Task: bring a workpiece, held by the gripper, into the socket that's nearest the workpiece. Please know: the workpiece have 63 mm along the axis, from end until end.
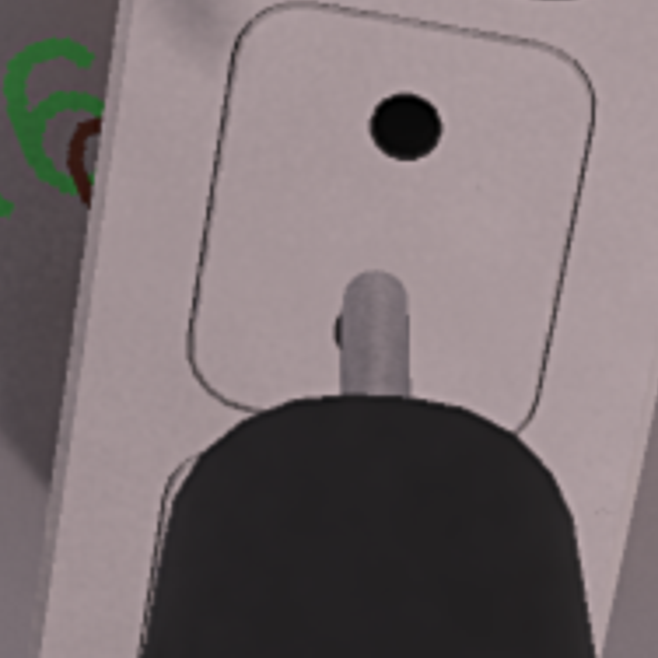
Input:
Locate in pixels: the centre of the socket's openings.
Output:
(387, 231)
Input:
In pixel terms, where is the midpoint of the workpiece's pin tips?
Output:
(367, 424)
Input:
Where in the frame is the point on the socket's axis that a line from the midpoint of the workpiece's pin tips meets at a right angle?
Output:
(364, 440)
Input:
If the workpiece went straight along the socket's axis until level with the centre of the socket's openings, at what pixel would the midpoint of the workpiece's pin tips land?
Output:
(389, 218)
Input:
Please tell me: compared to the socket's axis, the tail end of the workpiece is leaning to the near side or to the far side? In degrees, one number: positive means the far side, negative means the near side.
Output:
-1
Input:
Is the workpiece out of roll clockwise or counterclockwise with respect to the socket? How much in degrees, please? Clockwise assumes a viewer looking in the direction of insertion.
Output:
6° counterclockwise
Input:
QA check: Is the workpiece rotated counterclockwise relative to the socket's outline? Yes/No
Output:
Yes
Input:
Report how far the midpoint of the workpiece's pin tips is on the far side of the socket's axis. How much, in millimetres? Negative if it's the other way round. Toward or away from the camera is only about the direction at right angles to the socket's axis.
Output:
-1
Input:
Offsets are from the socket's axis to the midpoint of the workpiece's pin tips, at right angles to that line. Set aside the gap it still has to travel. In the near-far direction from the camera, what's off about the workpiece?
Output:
It's too near the camera.
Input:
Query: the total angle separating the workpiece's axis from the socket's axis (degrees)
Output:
3
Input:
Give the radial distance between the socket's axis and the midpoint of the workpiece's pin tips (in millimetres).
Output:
1
